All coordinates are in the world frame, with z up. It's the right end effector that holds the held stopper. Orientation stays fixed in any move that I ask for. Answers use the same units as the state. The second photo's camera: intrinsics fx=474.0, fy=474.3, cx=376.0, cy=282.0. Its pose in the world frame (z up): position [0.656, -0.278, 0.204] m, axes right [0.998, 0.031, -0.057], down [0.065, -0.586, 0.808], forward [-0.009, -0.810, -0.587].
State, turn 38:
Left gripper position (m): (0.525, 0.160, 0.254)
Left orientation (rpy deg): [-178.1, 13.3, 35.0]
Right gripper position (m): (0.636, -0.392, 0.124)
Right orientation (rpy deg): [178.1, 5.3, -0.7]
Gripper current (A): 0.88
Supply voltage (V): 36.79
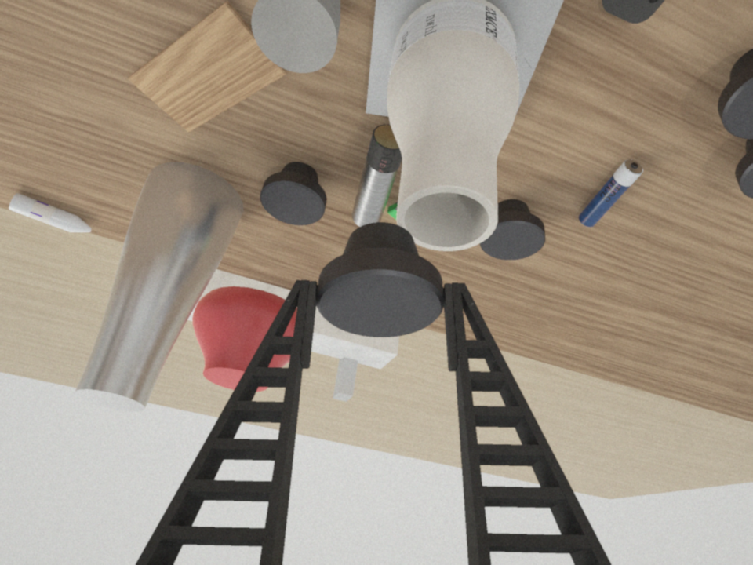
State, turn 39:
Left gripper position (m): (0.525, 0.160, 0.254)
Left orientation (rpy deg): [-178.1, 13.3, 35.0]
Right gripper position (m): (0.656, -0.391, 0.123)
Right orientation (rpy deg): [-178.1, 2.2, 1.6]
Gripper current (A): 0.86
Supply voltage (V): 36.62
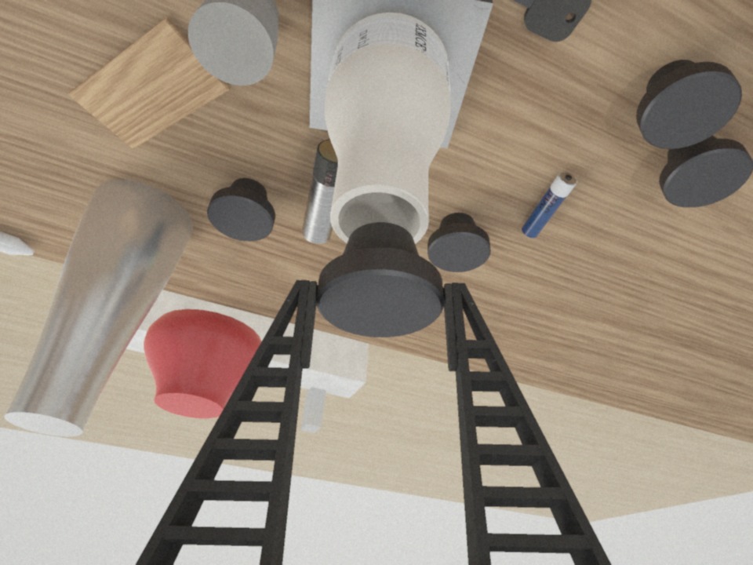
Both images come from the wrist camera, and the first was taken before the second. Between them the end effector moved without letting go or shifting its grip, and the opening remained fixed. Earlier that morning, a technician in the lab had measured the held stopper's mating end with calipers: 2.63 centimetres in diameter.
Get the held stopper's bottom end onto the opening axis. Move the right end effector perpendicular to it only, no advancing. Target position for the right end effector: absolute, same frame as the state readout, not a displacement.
(0.655, -0.391, 0.123)
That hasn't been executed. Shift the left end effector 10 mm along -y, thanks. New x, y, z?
(0.525, 0.150, 0.254)
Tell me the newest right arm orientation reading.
[-178.1, 2.2, 1.6]
